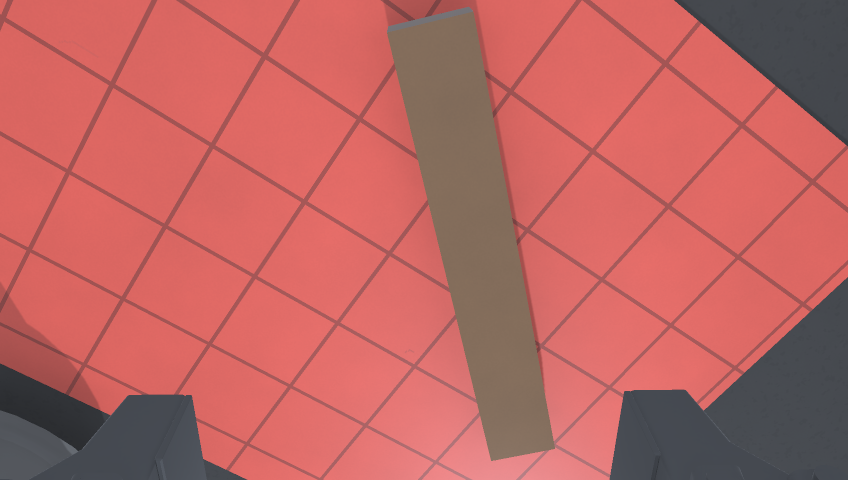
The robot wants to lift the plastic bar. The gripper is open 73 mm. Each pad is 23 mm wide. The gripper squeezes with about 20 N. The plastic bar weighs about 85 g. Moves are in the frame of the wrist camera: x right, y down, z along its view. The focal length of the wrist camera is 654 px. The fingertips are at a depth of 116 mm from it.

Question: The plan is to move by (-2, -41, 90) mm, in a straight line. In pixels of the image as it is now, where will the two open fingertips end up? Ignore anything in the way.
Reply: (291, 223) and (524, 222)

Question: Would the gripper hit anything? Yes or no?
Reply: No
